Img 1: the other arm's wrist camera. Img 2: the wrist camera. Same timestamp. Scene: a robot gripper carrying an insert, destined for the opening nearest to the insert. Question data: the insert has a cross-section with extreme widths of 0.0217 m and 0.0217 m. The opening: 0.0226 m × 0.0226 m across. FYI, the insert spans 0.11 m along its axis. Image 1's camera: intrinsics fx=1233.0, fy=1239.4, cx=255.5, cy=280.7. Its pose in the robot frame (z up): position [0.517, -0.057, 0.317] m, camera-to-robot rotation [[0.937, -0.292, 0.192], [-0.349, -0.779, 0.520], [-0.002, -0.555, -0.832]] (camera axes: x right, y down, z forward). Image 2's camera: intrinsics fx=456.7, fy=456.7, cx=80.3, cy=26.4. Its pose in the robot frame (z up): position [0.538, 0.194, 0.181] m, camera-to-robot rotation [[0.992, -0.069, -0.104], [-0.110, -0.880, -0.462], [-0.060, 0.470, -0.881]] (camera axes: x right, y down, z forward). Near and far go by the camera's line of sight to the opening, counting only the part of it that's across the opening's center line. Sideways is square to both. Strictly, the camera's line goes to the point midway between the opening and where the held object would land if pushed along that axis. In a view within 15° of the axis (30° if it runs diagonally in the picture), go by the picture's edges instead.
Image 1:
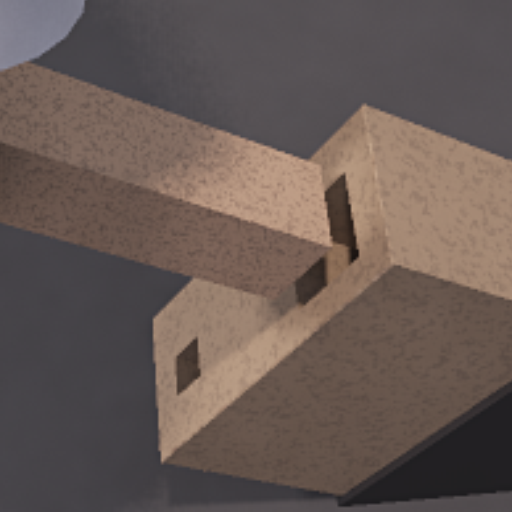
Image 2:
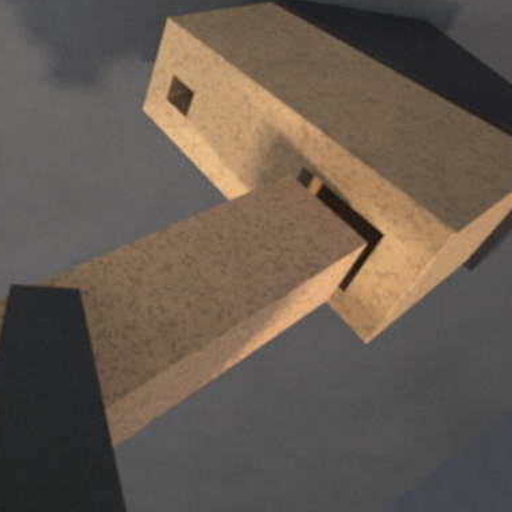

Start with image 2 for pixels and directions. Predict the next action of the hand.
It's lined up and straight, so push it straight in.
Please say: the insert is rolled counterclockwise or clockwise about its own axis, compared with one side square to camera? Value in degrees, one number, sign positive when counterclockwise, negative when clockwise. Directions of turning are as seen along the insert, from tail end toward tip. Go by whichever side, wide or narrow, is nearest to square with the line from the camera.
19
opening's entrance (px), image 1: [321, 241]
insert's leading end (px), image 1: [297, 233]
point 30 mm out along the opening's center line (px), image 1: [204, 205]
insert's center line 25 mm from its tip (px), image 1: [198, 201]
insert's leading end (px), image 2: [308, 235]
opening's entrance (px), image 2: [323, 228]
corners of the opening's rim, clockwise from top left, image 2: [303, 166], [385, 235], [344, 292], [274, 222]
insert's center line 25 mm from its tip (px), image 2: [241, 272]
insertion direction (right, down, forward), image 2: [0.86, -0.12, 0.49]
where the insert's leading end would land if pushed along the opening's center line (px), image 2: [323, 226]
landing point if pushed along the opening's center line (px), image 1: [320, 240]
